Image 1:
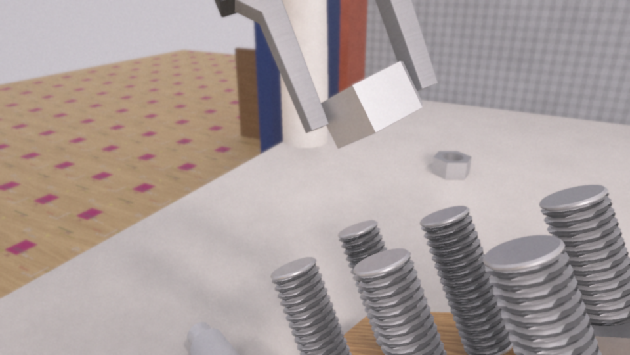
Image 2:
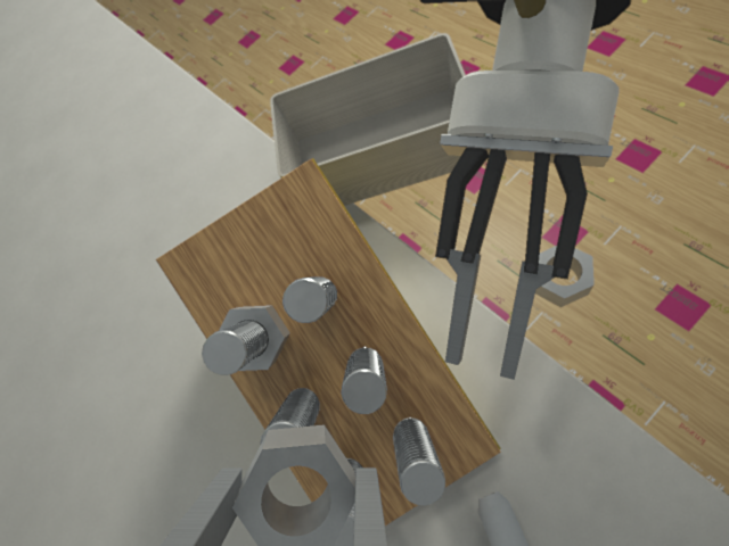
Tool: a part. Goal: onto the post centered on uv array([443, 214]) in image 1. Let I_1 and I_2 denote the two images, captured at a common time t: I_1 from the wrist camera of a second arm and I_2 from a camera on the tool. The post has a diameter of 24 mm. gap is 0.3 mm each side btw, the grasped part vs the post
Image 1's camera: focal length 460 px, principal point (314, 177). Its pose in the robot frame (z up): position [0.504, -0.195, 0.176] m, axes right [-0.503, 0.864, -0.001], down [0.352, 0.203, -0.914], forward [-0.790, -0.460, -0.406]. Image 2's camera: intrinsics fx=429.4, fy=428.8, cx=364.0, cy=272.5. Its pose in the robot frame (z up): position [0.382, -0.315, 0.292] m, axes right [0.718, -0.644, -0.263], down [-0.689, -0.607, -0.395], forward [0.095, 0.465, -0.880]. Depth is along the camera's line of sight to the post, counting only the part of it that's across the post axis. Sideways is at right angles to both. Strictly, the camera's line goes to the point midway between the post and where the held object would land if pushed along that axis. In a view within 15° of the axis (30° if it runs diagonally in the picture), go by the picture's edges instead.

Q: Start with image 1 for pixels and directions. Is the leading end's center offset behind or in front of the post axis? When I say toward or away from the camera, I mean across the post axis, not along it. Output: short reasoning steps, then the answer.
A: Image 1: leading end at (381, 125), post at (443, 214)
Image 2: leading end at (298, 475), post at (282, 444)
Let g be the gap along the axis, d the offset away from image 1's camera, and s the offset to the right in image 1
s ≈ -12.5 mm
In image 1 it looks 44.1 mm out along the axis: 0.97 g + 0.23 d + 0.01 s = 44.1
In image 2 it looks 7.3 mm out along the axis: 0.41 g + 0.91 d + 0.08 s = 7.3
Solving: g = 48.6 mm, d = -12.8 mm
So: In front
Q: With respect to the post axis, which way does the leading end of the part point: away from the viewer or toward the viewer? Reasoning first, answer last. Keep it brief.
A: If it were straight, the part would be seen about 89° from end-on
It's seen about 86° from end-on
Its rear end leans 89 - 86 = 3° toward the viewer, so its leading end points away from the viewer
So: Away
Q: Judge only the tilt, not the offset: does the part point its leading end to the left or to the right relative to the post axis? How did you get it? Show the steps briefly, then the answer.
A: Leading end at (381, 125)
20 mm back along its center line: (361, 83)
If it were straight, that would be at (365, 81)
The difference has a component of 5.1 px to the left
At about 2.36 px/mm, that's 5.1 / 2.36 = 2.2 mm
Its rear end leans asin(2.2 / 20) = 6° that way, so its leading end points to the right
So: Right
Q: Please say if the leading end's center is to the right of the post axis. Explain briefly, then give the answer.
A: Leading end at (381, 125), post at (443, 214)
Gap along the axis ≈ 48.4 mm
Pushed straight on, it lands at (418, 229)
Its miss has a component of 28.3 px to the left
Scale that way ≈ 2.26 px/mm
Offset = 28.3 / 2.26 = 12.5 mm
So: No
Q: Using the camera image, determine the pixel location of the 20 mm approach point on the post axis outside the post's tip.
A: (429, 173)
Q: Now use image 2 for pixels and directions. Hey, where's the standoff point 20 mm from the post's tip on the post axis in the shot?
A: (274, 461)
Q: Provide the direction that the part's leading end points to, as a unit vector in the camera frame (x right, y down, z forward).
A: [-0.11, 0.02, 0.99]
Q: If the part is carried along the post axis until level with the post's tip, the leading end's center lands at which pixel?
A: (314, 430)
